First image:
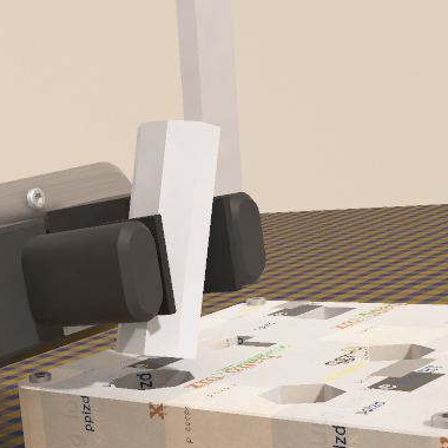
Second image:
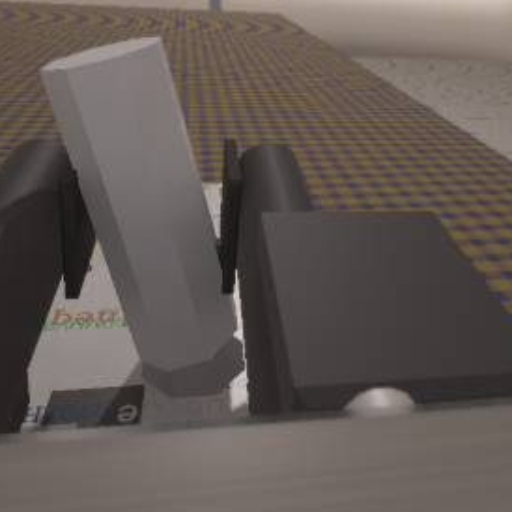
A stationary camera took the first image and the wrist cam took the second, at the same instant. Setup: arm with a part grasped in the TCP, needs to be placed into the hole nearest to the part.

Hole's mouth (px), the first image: [153, 379]
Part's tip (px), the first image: [154, 355]
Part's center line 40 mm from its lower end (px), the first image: [175, 158]
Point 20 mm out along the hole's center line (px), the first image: [145, 283]
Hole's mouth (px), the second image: [194, 357]
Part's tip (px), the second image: [189, 330]
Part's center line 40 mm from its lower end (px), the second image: [115, 93]
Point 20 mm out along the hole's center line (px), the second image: [196, 245]
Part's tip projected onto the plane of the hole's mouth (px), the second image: [189, 356]
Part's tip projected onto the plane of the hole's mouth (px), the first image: [156, 378]
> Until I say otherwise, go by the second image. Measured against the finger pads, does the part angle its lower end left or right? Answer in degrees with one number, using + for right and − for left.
+16
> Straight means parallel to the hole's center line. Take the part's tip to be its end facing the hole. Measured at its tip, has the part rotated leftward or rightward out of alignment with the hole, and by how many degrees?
Rightward, 16°
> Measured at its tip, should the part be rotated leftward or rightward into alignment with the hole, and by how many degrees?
Leftward, 16°
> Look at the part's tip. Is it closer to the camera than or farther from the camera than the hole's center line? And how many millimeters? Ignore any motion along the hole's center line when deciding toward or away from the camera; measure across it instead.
0 mm
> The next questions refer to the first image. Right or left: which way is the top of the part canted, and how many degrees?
Right, 10 degrees
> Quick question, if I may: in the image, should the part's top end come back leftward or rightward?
It should come back 10° leftward.
